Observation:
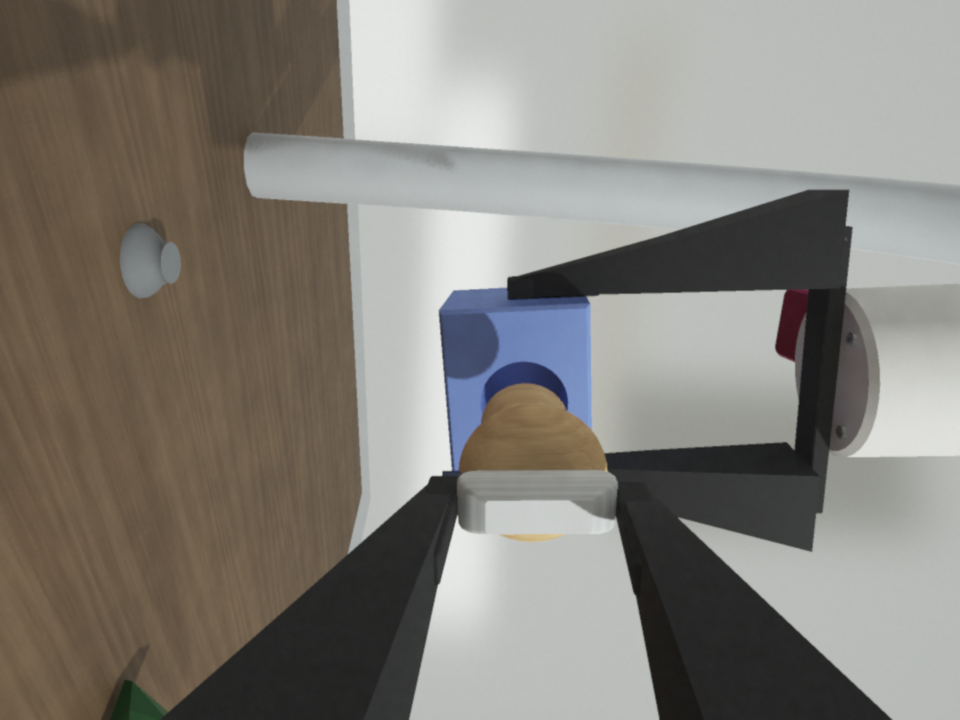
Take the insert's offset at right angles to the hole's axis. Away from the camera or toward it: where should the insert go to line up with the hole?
Away from it
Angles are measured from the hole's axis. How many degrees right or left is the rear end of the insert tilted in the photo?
3° right.
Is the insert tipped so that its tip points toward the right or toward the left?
Its tip points toward the left.
